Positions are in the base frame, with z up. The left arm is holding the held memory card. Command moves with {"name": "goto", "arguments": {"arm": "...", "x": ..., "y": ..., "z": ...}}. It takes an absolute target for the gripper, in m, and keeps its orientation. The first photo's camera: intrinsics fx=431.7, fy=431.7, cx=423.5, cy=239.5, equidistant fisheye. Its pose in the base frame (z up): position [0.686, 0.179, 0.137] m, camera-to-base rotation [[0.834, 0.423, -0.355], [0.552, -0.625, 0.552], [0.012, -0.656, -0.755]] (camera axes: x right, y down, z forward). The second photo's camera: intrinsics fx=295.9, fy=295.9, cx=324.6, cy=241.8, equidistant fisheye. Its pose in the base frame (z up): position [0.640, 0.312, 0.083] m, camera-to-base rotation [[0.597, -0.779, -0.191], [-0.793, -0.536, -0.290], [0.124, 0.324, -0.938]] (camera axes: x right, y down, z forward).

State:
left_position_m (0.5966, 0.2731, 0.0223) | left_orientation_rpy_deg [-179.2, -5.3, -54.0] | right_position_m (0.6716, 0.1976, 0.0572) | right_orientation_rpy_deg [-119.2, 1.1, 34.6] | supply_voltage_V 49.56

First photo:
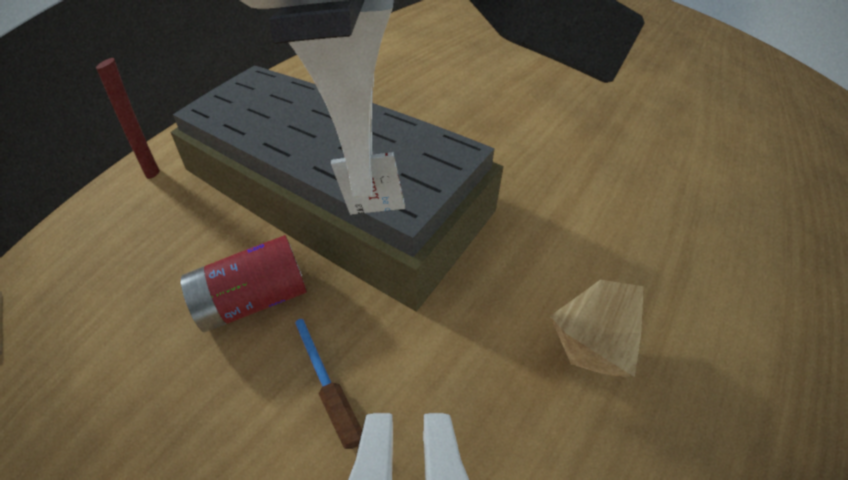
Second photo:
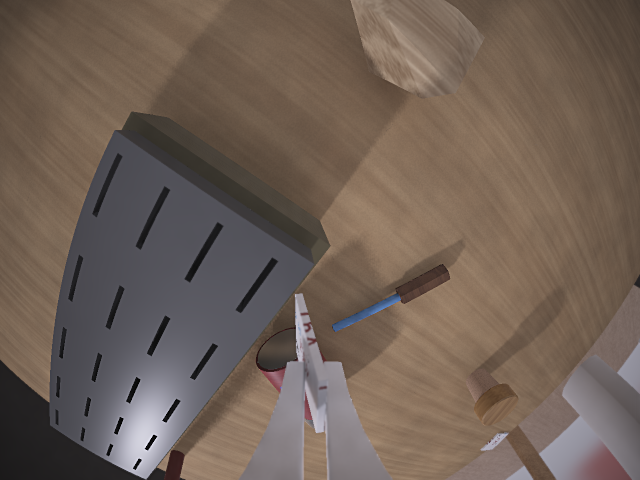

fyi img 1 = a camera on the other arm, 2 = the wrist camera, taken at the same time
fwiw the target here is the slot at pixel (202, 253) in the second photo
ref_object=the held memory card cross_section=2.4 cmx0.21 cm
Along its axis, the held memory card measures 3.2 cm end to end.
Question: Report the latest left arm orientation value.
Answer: [-179.2, -5.3, -54.0]
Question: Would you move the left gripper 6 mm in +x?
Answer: {"name": "goto", "arguments": {"arm": "left", "x": 0.6026, "y": 0.2731, "z": 0.0223}}
